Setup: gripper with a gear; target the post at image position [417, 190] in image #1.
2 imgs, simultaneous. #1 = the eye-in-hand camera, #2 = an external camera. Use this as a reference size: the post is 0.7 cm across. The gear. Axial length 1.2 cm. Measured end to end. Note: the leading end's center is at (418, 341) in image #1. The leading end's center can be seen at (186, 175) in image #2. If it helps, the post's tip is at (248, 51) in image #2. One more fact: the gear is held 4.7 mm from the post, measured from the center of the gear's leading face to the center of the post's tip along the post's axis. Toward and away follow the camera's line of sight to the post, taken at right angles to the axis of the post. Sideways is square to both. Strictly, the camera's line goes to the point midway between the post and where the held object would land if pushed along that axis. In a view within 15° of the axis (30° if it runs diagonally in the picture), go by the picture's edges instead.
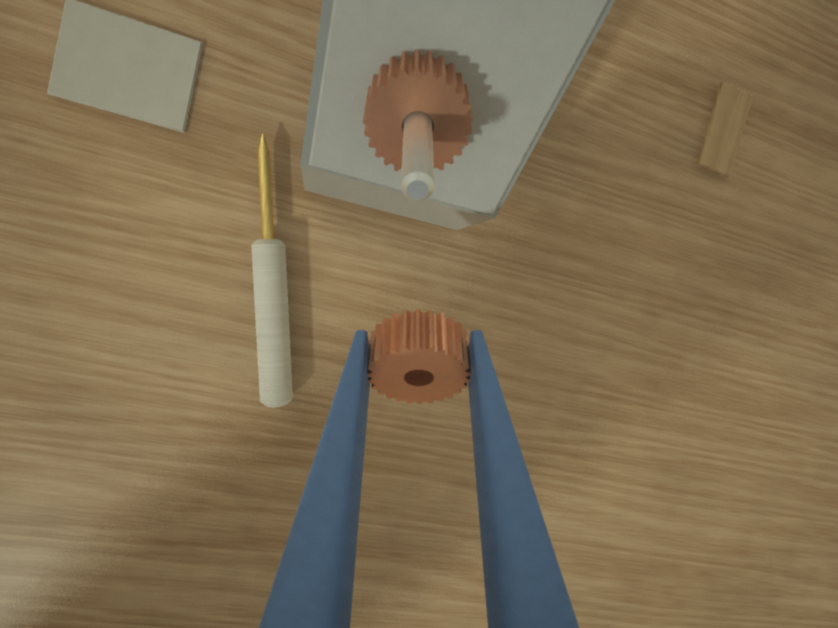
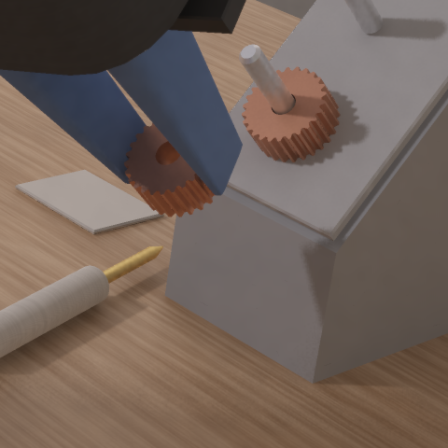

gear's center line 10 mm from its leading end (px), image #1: (418, 372)
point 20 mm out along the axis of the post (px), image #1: (417, 255)
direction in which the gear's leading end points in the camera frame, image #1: [0.00, -0.75, 0.66]
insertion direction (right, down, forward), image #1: [0.00, -0.75, 0.66]
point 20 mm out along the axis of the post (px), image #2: (220, 11)
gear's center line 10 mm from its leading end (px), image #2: (171, 156)
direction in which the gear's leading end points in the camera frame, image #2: [0.48, 0.54, 0.69]
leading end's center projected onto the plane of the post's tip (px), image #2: (193, 184)
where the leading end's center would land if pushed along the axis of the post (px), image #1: (418, 328)
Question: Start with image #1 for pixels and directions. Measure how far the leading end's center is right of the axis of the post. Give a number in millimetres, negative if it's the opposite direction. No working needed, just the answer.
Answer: 0.3
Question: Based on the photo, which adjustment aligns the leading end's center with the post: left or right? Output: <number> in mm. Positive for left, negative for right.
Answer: 0.3
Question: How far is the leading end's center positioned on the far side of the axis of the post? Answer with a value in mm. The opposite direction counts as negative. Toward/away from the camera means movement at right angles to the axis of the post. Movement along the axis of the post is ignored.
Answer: 45.0
